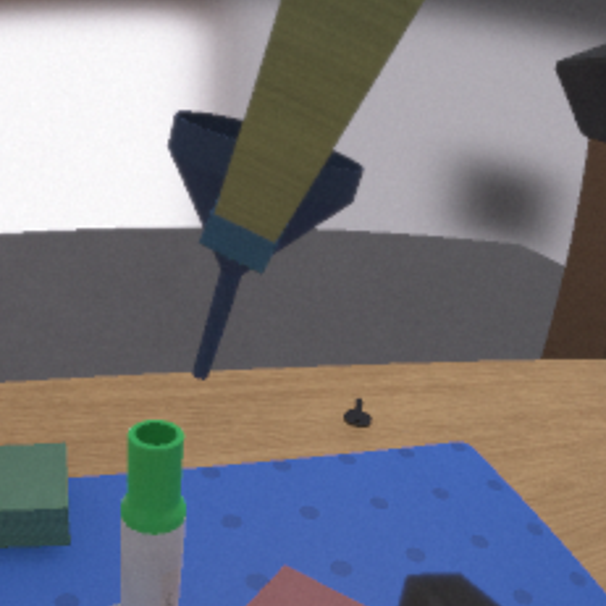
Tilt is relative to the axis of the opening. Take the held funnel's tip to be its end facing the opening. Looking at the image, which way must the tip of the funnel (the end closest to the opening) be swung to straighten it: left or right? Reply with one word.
right
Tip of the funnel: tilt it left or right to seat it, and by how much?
Right by 11.4°
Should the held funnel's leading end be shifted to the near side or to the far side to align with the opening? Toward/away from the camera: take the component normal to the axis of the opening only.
far side
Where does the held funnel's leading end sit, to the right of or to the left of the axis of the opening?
right
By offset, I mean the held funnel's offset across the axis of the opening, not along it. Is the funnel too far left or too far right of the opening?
right
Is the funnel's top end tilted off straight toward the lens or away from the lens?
Toward the lens, 4.5 degrees.
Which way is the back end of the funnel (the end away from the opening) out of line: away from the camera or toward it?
Toward it
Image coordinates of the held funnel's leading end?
(200, 375)
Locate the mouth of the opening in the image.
(156, 433)
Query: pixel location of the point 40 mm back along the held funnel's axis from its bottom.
(232, 268)
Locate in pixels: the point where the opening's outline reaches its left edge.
(134, 432)
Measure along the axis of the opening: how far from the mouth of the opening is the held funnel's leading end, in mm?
26.2 mm
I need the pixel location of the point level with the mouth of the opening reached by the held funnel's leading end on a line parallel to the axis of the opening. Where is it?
(195, 440)
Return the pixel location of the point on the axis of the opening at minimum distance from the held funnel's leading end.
(158, 369)
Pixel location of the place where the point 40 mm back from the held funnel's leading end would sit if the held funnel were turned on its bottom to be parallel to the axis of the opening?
(207, 261)
